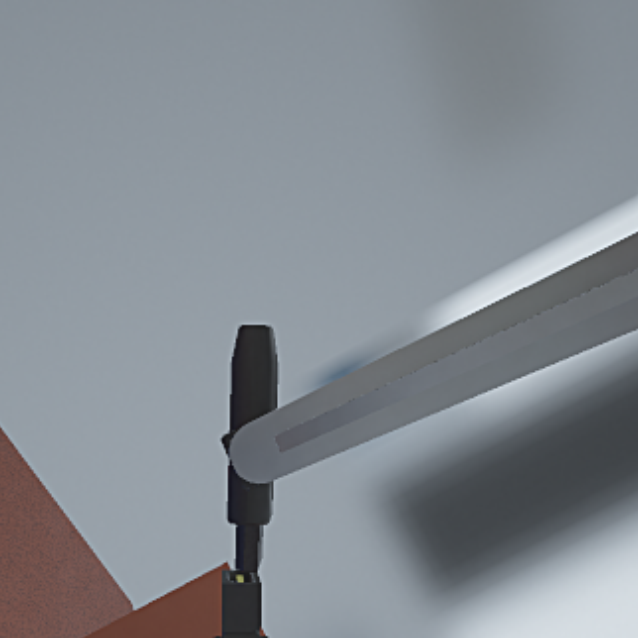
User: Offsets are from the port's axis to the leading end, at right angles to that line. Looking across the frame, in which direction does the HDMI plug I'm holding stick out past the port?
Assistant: To the right.
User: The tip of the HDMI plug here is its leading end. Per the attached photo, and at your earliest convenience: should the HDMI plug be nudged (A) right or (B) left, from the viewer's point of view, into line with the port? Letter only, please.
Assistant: B
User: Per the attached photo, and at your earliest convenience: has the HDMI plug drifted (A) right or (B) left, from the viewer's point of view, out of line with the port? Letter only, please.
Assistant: A
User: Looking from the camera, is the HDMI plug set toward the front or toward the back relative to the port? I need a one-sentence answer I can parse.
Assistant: It is set toward the front.
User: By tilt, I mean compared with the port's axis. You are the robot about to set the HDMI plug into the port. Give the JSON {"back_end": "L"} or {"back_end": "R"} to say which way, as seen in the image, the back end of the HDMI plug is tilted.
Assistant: {"back_end": "R"}
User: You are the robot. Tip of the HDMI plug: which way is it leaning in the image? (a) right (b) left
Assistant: b
